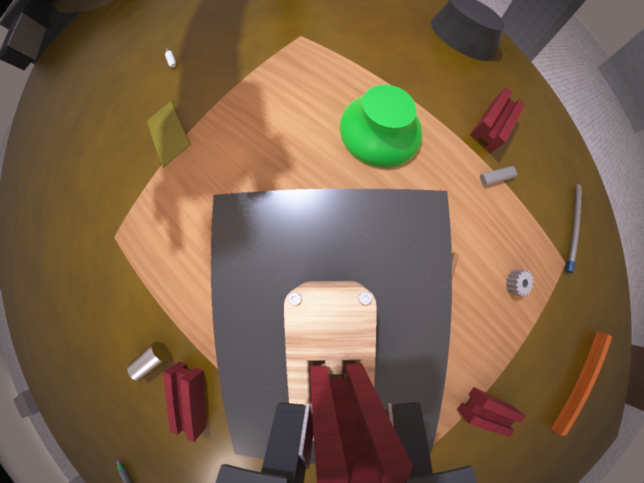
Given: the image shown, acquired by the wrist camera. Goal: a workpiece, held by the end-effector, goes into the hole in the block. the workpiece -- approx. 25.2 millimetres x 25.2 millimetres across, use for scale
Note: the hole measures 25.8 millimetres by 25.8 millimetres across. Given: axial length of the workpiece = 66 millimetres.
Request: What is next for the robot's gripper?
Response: Tilt the workpiece's tail end 6° left and 4° toward the camera, pivoting on its leading end. Shift the workpiece 1.2 mm left. Then slide it straight in.

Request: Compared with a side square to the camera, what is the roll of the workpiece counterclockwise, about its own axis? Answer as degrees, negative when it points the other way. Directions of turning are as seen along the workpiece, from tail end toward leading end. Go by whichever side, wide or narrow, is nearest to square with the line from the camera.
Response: -10

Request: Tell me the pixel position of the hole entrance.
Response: (334, 383)

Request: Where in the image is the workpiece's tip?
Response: (336, 386)

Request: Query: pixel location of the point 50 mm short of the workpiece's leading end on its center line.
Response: (353, 459)

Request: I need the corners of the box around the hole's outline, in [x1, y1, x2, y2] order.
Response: [308, 360, 359, 403]

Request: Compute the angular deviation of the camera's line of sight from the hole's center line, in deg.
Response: 28°

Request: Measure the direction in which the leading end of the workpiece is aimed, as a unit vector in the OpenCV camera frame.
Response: [-0.09, 0.01, 1.00]

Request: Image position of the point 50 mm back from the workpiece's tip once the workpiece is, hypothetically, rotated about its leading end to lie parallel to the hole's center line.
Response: (337, 453)

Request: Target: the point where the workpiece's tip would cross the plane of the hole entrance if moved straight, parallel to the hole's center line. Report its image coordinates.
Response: (336, 383)
